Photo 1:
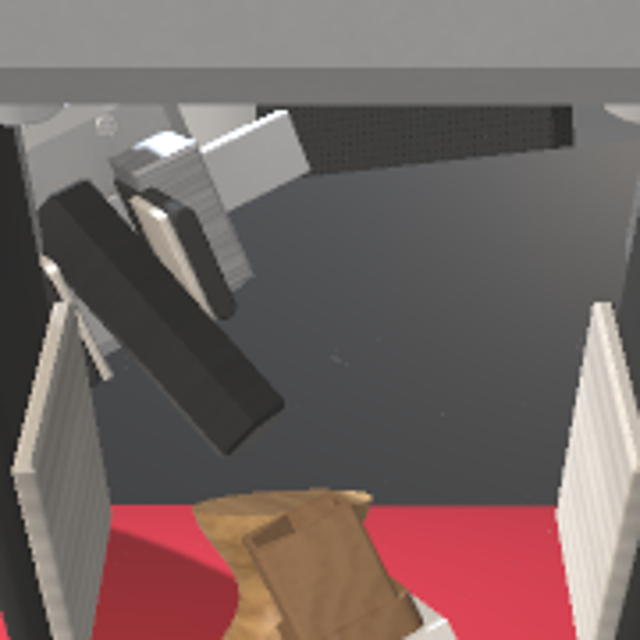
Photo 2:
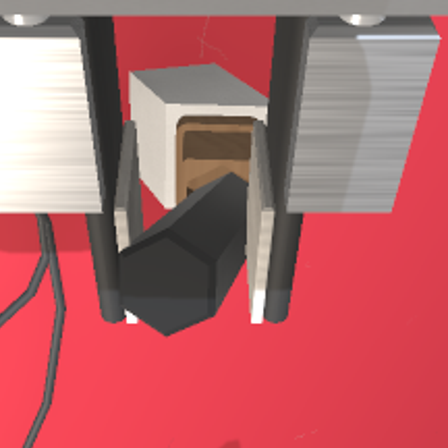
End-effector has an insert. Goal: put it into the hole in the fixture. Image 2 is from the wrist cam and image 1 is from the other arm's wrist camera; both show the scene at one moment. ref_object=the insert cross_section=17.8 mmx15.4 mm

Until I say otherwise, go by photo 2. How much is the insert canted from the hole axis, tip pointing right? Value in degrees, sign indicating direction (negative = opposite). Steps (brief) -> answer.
Tip at [230, 208]
50 mm back along its center line: [177, 271]
If it were straight, that would be at [243, 346]
The difference has a component of 58.6 px left
At about 6.01 px/mm, that's 58.6 / 6.01 = 9.8 mm
Its back end leans asin(9.8 / 50) = 11° that way, so its tip points right
Answer: 11

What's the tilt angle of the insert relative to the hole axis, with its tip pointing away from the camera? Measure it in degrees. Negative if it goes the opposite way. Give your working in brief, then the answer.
Tip at [230, 208]
50 mm back along its center line: [177, 271]
If it were straight, that would be at [243, 346]
The difference has a component of 69.5 px toward the camera
At about 4.88 px/mm, that's 69.5 / 4.88 = 14.2 mm
Its back end leans asin(14.2 / 50) = 16° that way, so its tip points away from the camera
Answer: 16

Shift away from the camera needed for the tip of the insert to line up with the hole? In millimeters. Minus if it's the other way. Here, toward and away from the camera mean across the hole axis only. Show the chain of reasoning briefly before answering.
Photo 2: tip at [230, 208], hole at [220, 200]
Photo 1: tip at [256, 435], hole at [295, 521]
Let g be the gap along the axis, d the offset away from photo 2's camera, and s the offset to the right in photo 2
s ≈ 2.3 mm
In photo 2 it looks 2.1 mm out along the axis: 0.46 g + 0.89 d - 0.01 s = 2.1
In photo 1 it looks 17.8 mm out along the axis: 0.98 g - 0.19 d + 0.04 s = 17.8
Solving: g = 16.8 mm, d = -6.3 mm
Answer: 6.3

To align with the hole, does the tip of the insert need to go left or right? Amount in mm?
2.3 mm left
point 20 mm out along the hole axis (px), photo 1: [246, 426]
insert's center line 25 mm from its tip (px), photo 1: [169, 336]
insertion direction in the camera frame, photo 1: [0.44, 0.87, 0.22]
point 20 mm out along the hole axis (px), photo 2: [222, 239]
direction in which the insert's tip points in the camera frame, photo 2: [0.22, -0.25, 0.94]
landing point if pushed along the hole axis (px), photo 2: [227, 177]
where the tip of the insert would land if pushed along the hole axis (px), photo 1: [296, 512]

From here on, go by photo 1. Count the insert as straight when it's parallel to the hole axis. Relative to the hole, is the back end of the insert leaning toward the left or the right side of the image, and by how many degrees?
Toward the left side, 15 degrees

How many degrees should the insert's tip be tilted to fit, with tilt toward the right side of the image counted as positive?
-15°
